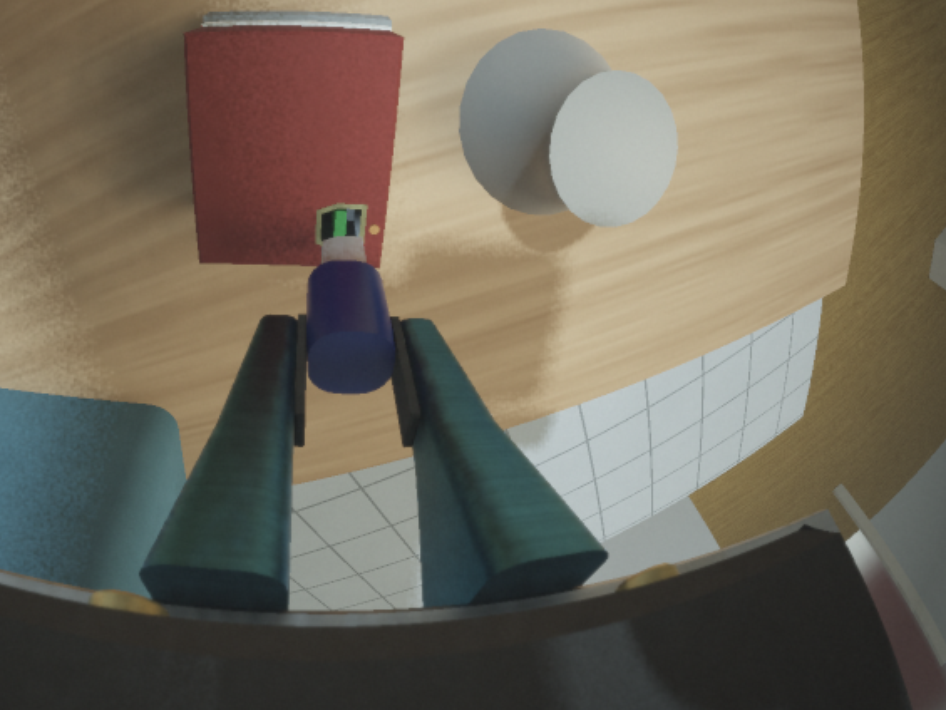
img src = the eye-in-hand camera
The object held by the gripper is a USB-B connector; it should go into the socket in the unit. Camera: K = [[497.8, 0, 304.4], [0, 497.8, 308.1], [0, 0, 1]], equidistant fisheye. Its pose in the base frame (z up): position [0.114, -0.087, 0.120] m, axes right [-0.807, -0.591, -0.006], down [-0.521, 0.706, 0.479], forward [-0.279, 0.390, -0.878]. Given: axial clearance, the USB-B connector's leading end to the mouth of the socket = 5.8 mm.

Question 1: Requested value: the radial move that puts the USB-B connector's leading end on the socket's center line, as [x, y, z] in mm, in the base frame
[1.4, -2.2, 0.3]

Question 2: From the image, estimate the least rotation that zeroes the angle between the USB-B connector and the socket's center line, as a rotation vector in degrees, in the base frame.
[0, 0, 0]

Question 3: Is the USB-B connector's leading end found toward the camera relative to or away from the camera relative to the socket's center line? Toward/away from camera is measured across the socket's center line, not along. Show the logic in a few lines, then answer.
Tip at x=340, y=254, socket at x=340, y=227
Gap along the axis ≈ 5.8 mm
Pushed straight in, it lands at x=339, y=239
Its miss has a component of 11.7 px away from the camera
Scale that way ≈ 4.49 px/mm
Offset = 11.7 / 4.49 = 2.6 mm
So: Away

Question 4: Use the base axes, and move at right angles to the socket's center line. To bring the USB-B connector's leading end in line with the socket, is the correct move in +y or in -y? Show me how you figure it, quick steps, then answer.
Move right ≈ 0.5 mm, along [-0.72, -0.69, 0.02]
Move away from the camera ≈ -2.6 mm, along [-0.69, 0.72, -0.13]
y: 0.5 × -0.69 + -2.6 × 0.72 = -2.2 mm
So: -y

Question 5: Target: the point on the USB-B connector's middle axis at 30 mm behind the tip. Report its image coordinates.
x=350, y=361

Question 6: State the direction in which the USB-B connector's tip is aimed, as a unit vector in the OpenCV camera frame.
[0.01, -0.59, 0.81]

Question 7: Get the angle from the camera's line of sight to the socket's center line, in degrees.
27°

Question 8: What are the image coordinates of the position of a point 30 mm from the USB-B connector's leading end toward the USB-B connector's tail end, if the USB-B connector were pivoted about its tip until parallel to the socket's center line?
x=351, y=361
